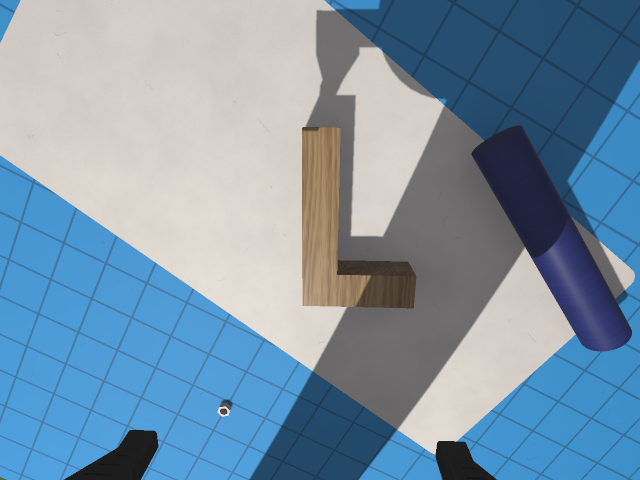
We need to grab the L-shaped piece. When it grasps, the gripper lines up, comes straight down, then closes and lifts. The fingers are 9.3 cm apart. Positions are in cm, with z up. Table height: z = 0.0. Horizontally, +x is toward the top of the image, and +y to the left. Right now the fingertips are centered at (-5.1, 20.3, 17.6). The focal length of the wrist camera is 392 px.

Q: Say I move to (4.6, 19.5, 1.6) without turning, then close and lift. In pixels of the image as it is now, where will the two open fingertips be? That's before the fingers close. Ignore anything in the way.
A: (257, 133) and (399, 135)

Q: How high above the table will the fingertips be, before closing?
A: 1.6 cm

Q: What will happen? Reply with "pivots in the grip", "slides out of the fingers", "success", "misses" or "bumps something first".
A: success
